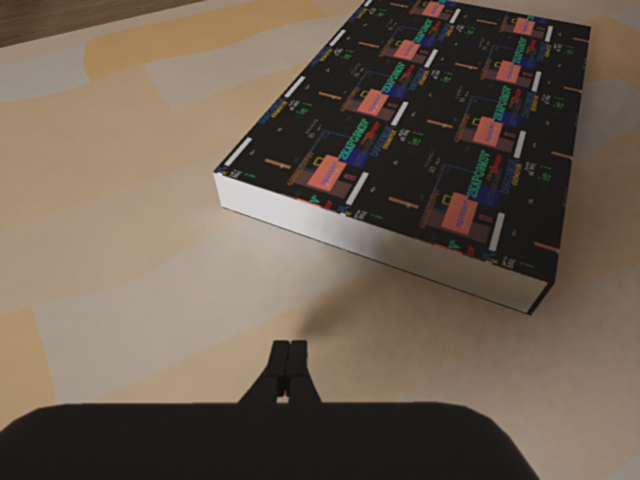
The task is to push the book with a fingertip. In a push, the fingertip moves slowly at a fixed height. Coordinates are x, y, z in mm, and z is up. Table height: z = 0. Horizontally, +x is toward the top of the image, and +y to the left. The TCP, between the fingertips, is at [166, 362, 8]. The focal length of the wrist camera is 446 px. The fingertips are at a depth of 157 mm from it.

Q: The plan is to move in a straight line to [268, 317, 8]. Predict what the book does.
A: It slides along with almost no turn.
